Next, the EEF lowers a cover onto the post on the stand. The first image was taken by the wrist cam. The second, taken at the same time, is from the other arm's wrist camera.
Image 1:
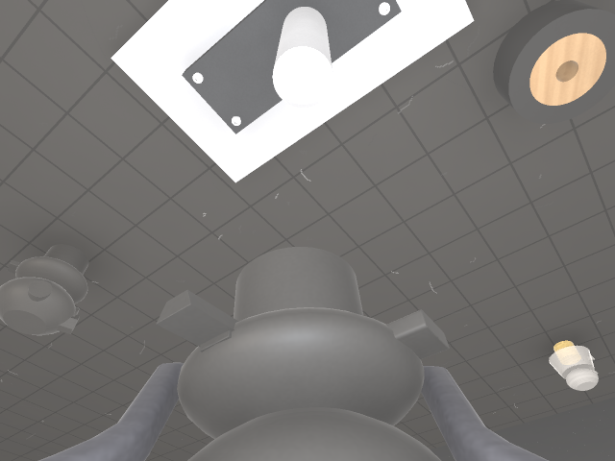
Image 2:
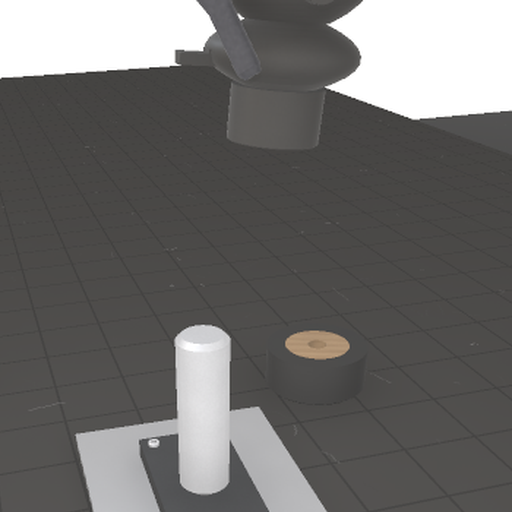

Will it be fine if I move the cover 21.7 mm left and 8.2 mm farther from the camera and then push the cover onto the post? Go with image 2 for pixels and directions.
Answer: No. Tilt the cover's tail end 5° left and 2° closer to the camera, pivoting on its leading end. Then make that move, and guide it straight on.
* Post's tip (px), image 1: (302, 80)
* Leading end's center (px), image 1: (296, 287)
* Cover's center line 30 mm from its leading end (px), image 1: (304, 427)
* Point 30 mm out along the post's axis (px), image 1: (301, 120)
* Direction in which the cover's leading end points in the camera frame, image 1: [-0.06, -0.69, 0.72]
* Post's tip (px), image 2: (202, 334)
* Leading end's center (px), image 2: (271, 140)
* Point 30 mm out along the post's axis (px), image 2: (201, 252)
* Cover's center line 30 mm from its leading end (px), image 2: (285, 27)
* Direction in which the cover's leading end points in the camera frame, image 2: [-0.06, 0.87, 0.50]
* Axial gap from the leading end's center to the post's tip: 66.9 mm
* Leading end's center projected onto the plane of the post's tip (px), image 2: (265, 344)
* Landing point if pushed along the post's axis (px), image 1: (301, 146)
